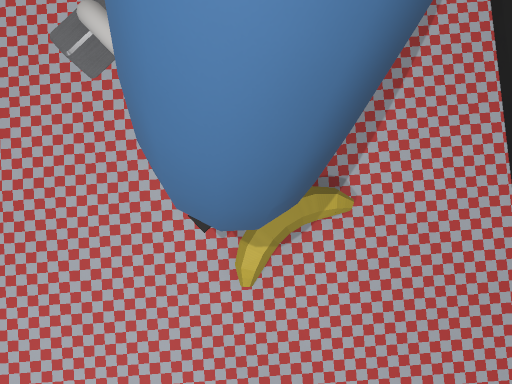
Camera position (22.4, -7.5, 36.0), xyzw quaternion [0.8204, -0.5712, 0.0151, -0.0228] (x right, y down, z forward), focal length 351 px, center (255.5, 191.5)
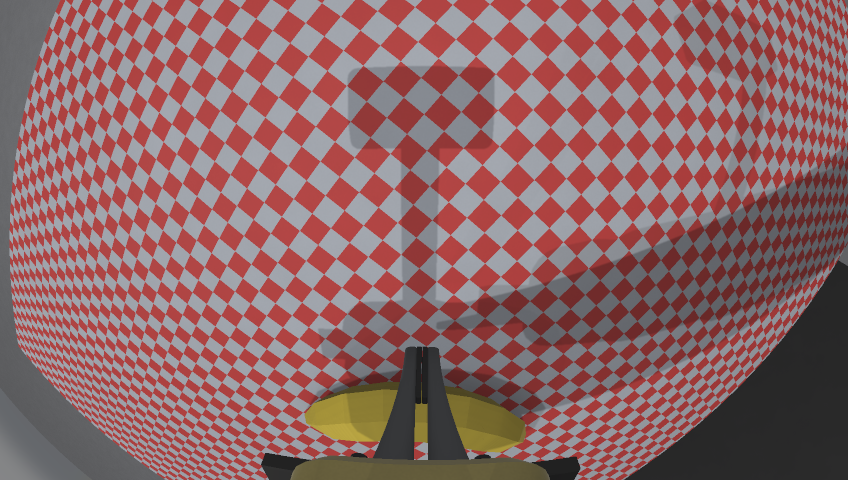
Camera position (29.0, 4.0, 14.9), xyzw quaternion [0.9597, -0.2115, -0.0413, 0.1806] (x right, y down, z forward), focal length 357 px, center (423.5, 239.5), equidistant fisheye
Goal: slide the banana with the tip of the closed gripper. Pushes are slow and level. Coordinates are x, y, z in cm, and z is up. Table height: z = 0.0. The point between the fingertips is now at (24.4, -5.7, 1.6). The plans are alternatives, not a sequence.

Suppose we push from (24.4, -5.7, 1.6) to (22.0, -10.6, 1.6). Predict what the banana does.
It slides along with almost no turn.

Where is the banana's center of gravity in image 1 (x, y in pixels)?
(284, 225)

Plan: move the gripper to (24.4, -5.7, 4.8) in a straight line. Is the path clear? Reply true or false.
true
